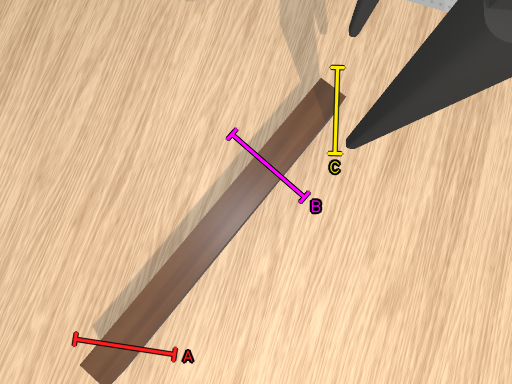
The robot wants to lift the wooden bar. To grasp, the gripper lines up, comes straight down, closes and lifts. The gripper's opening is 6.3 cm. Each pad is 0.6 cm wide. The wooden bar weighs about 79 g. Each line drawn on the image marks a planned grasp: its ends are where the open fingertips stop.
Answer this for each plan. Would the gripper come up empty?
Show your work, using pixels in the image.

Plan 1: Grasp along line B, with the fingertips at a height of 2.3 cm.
Open fingertips: (232, 134) and (304, 197)
Way in: clear.
The fingers overlap it by 0.4 cm from their tips.
Width at the pads: 2.0 cm
Once gripped, the pads press on it head-on.
Weight: about 79 g
Center of mass: (223, 223), 4.7 cm horizontally from the middle of where it's gripped
The pads can hold that.
Answer: No.
